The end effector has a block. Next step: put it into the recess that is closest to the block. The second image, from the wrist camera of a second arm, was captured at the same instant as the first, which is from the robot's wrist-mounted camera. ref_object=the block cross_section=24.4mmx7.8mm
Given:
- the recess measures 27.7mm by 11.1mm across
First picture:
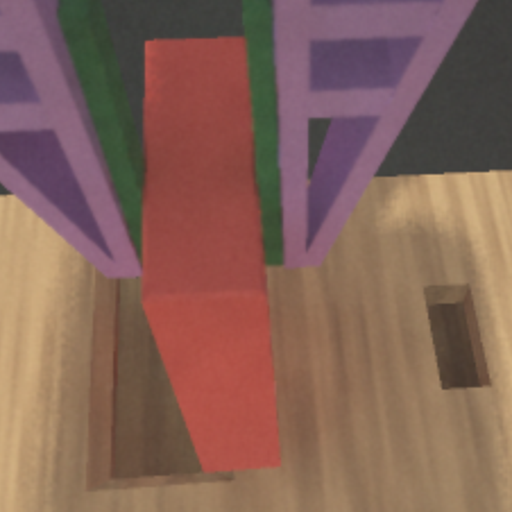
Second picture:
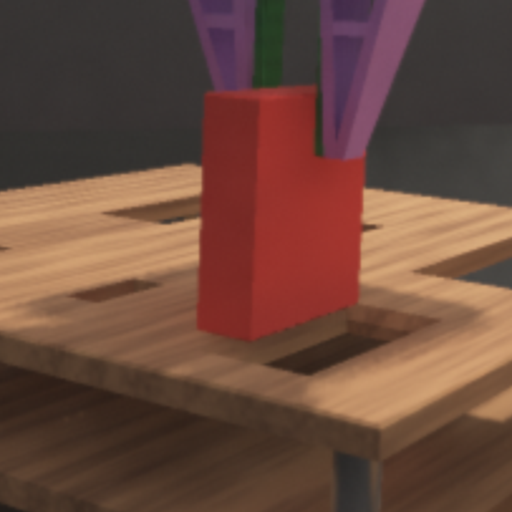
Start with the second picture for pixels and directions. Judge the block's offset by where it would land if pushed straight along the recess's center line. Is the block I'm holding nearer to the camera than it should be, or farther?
It's farther than it should be.

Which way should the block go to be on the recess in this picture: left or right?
right

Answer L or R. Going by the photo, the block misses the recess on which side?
L
